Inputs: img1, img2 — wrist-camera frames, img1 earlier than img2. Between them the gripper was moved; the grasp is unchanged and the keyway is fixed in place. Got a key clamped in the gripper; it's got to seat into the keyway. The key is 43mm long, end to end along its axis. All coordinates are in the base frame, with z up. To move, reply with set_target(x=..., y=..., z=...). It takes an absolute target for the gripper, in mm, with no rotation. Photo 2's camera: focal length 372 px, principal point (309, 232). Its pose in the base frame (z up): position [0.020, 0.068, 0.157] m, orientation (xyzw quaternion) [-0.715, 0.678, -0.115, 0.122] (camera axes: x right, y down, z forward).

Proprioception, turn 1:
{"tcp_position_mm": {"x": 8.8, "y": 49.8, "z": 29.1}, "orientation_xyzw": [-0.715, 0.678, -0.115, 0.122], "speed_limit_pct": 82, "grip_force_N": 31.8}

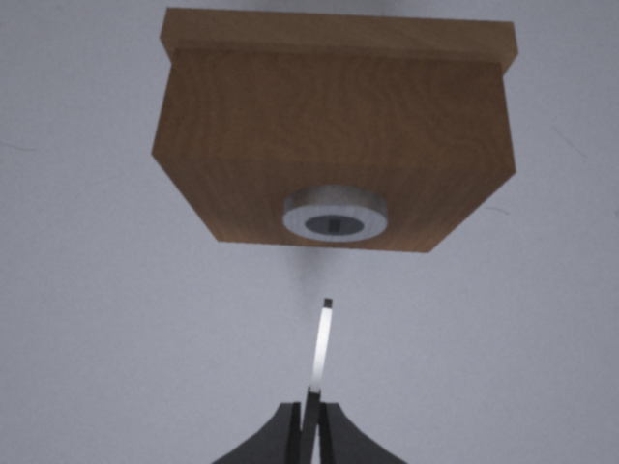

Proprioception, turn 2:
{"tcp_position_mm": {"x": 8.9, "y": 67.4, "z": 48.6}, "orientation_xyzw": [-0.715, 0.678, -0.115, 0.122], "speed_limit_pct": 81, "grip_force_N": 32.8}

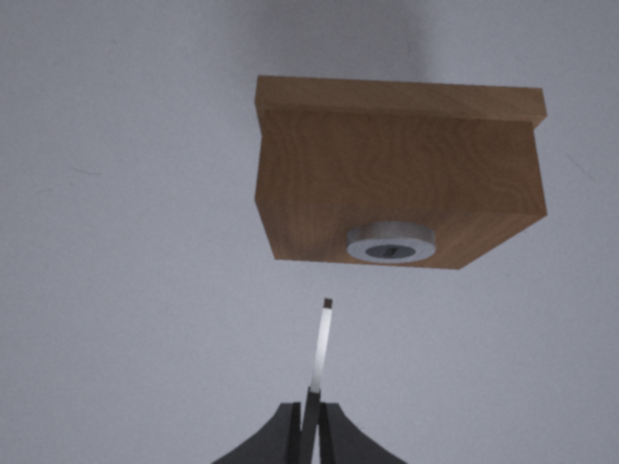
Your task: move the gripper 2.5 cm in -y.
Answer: set_target(x=8.9, y=42.4, z=48.6)
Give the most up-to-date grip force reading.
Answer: 32.8 N
